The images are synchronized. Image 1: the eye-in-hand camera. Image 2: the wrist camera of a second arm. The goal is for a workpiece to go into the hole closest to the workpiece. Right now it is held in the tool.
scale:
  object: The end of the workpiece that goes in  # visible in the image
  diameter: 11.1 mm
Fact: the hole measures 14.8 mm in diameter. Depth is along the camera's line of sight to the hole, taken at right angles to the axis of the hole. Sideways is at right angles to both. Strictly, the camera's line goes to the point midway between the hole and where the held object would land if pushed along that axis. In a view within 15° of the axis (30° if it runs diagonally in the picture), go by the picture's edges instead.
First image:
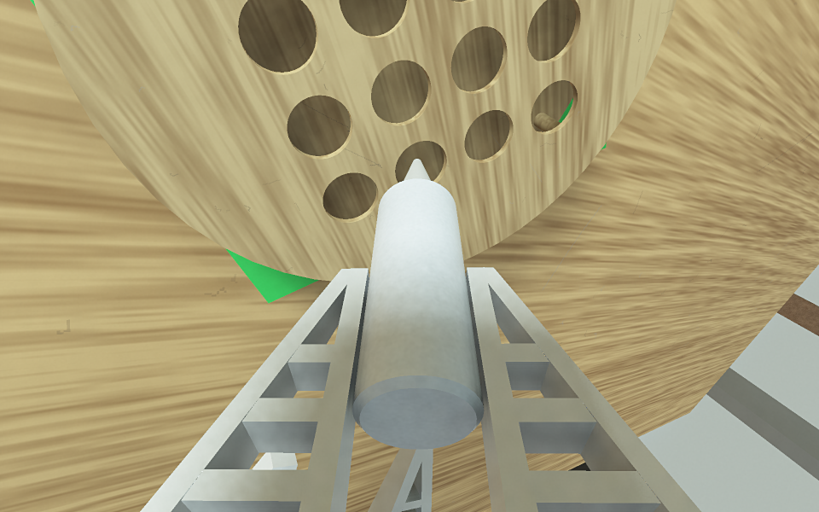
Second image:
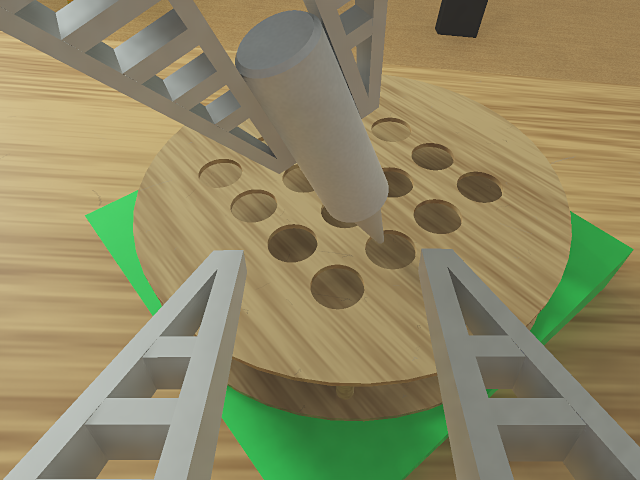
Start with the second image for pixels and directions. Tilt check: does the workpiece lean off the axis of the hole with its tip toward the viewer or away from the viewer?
away
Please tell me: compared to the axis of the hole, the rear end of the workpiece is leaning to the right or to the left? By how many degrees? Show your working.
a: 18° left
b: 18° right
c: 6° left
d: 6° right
Tip at (380, 240)
50 mm back along its center line: (317, 120)
If it were straight, that would be at (398, 84)
The difference has a component of 73.8 px to the left
At about 4.82 px/mm, that's 73.8 / 4.82 = 15.3 mm
Its rear end leans asin(15.3 / 50) = 18° that way, so its tip points to the right
So: a
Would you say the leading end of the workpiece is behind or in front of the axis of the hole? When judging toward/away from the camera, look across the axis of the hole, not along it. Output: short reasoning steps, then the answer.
The second image: tip at (380, 240), hole at (390, 248)
The first image: tip at (417, 162), hole at (421, 167)
Let g be the gap along the axis, d the offset away from the second image's camera, and s the offset to the right in the second image
s ≈ -3.2 mm
In the second image it looks 2.0 mm out along the axis: 0.64 g + 0.76 d + 0.01 s = 2.0
In the first image it looks -0.1 mm across the axis (right is positive): 0.95 d + 0.32 s = -0.1
Solving: g = 2.0 mm, d = 1.0 mm
So: behind
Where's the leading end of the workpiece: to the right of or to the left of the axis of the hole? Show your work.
Tip at (380, 240), hole at (390, 248)
Gap along the axis ≈ 2.0 mm
Pushed straight in, it lands at (379, 244)
Its miss has a component of 11.2 px to the left
Scale that way ≈ 3.47 px/mm
Offset = 11.2 / 3.47 = 3.2 mm
So: left
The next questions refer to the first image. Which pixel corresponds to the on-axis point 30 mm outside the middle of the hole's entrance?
(474, 229)
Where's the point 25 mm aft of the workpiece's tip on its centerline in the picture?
(417, 217)
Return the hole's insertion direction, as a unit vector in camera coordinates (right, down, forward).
[-0.36, -0.60, 0.72]
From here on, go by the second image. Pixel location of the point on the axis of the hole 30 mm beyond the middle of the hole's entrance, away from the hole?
(402, 169)
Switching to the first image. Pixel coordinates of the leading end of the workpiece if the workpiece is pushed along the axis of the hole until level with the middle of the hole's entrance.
(414, 159)
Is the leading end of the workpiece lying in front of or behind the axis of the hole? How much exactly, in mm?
in front, 3.4 mm
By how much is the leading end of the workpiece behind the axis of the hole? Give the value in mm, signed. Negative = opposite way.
-3.4
